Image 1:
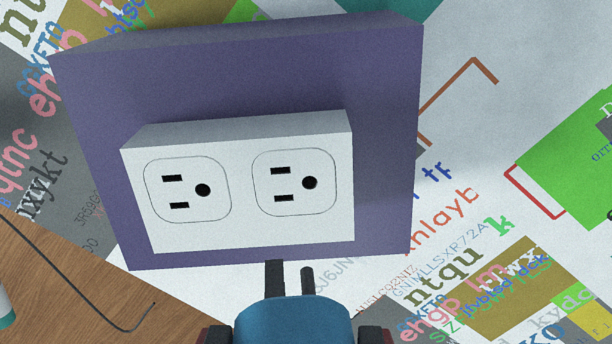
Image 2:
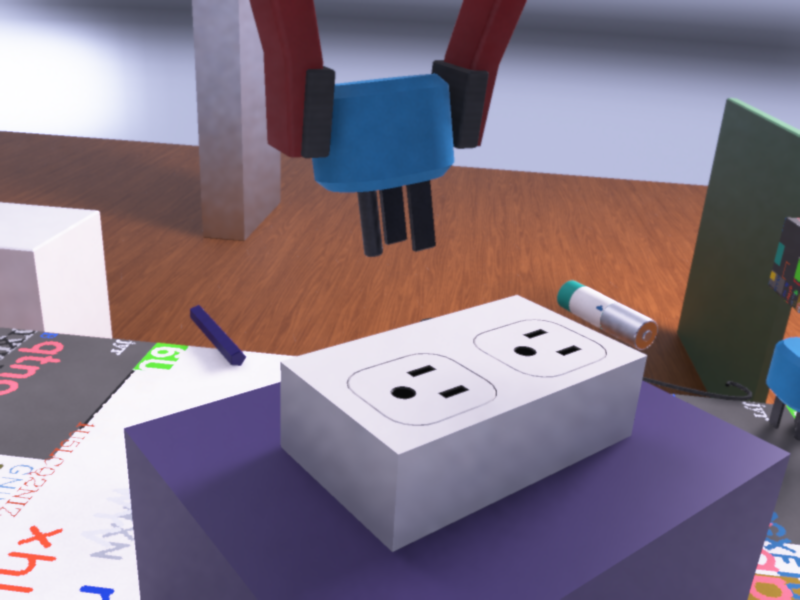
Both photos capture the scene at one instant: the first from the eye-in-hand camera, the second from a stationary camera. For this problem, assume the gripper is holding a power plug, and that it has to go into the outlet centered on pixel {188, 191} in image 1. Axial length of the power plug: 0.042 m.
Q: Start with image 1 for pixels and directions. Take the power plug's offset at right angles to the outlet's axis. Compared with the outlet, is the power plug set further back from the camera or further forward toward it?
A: Further back
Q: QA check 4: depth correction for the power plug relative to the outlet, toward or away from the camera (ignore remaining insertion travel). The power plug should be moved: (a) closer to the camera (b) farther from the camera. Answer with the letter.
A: a
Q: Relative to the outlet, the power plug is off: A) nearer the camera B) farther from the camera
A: B
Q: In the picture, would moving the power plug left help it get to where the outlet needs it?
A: Yes
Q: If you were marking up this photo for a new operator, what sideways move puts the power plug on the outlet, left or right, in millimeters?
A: Left, 44 mm
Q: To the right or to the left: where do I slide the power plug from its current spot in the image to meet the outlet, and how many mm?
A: To the left, 44 mm
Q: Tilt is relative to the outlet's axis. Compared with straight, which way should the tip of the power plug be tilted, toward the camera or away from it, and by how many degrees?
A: Away from the camera, 8°
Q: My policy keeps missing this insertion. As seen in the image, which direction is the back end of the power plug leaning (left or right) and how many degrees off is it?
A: Right, 7 degrees
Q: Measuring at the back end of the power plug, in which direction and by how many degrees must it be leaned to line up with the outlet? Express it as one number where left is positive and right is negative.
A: +7°
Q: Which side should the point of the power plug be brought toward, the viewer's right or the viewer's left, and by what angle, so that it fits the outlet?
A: The viewer's right, 7°
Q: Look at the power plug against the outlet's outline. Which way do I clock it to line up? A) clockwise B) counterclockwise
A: B
